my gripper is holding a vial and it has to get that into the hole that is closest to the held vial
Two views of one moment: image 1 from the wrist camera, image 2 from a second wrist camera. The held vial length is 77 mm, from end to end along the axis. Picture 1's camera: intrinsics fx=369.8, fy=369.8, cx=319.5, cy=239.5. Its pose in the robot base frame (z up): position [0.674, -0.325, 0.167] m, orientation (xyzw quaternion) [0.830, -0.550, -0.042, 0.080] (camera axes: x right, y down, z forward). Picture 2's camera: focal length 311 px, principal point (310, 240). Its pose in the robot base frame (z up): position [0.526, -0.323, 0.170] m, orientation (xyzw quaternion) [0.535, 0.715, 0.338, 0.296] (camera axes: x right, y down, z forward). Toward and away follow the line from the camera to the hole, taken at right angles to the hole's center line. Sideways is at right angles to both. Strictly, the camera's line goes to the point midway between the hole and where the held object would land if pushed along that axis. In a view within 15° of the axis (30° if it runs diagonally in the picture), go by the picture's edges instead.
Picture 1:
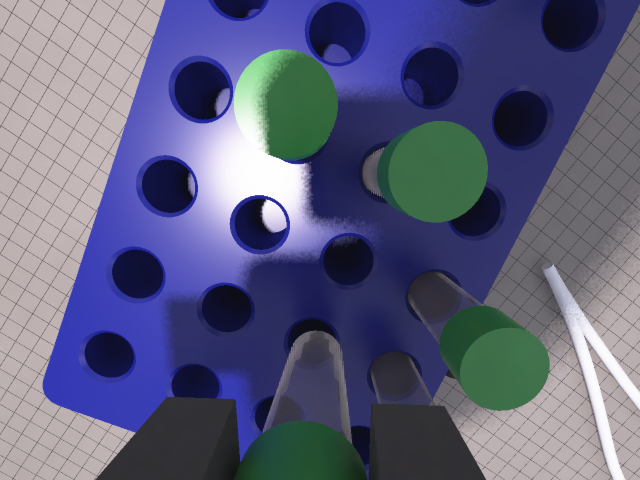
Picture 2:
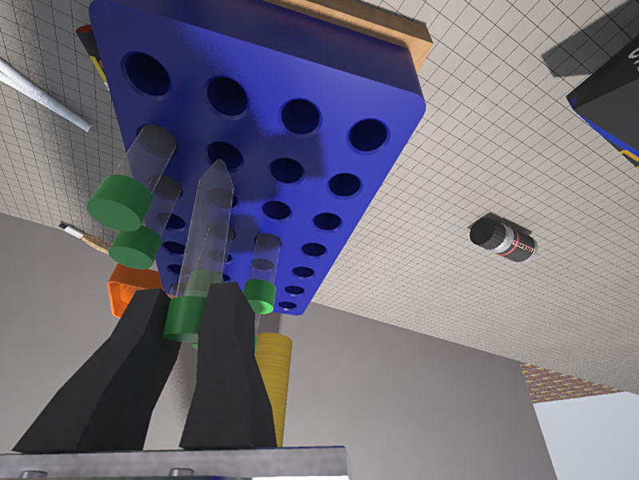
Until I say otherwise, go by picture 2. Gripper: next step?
Tilt the vial's rear end 7.6 deg left and 6.4 deg closer to the camera, pivoting on its tip. Move the vial 1 mm right and 2 mm closer to the camera. Then push it straight in.
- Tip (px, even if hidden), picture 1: (317, 343)
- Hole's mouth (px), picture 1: (311, 343)
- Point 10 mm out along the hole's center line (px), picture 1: (311, 359)
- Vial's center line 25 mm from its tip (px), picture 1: (314, 373)
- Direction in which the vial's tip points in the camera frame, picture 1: [0.03, -0.01, 1.00]
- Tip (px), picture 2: (220, 162)
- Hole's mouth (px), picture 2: (224, 157)
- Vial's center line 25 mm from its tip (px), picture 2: (212, 208)
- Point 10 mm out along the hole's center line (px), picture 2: (218, 172)
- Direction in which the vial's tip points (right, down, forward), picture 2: [-0.01, -0.89, 0.46]
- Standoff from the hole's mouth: 1 mm
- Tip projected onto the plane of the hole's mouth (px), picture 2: (221, 159)
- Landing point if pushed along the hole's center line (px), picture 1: (317, 341)
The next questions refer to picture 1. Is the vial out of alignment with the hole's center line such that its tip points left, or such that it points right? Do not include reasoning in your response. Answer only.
Right
